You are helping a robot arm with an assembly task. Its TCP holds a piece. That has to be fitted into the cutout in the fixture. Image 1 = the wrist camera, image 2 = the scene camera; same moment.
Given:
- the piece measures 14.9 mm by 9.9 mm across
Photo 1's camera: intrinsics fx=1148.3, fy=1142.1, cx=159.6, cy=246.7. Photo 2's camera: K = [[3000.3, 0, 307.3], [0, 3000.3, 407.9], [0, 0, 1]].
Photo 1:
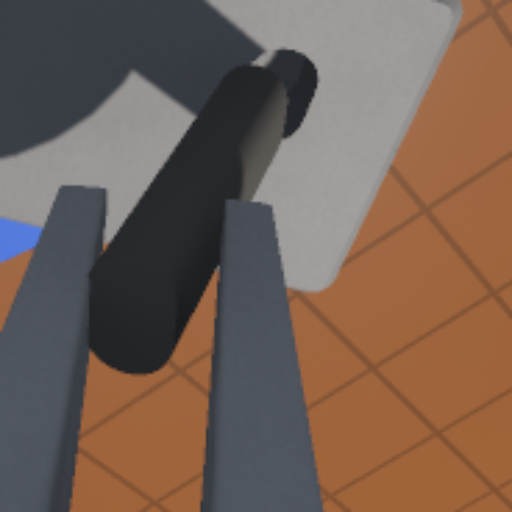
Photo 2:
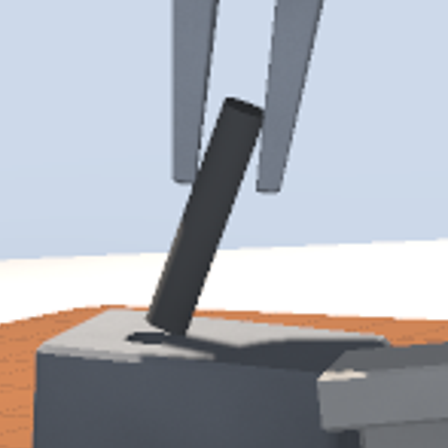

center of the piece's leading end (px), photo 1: (250, 114)
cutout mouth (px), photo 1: (275, 97)
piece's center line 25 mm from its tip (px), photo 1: (201, 196)
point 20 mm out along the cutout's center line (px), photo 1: (285, 172)
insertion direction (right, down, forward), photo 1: [0.02, -0.59, 0.81]
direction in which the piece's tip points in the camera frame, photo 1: [0.30, -0.50, 0.81]
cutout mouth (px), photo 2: (149, 337)
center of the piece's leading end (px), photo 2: (166, 323)
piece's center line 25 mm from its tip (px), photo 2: (204, 220)
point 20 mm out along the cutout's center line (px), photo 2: (154, 249)
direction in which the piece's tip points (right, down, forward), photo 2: [-0.34, 0.90, 0.25]
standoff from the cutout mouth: 3 mm
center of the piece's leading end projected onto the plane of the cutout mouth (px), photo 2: (166, 337)
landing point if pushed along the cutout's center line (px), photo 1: (249, 102)
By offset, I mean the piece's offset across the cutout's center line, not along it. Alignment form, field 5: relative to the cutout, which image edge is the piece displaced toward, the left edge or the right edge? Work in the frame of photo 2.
Right edge
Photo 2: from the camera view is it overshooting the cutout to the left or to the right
to the right
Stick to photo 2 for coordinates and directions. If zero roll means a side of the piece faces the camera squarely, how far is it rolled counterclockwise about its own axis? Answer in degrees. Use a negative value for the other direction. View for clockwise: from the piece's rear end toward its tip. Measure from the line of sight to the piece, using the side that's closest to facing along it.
0
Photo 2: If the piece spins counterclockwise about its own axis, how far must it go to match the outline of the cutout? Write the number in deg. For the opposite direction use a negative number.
-13
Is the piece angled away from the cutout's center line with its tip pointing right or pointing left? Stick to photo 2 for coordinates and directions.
left
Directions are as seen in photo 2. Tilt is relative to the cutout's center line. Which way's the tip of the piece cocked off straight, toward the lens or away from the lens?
Away
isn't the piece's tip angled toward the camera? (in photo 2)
no
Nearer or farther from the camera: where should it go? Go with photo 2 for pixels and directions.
nearer
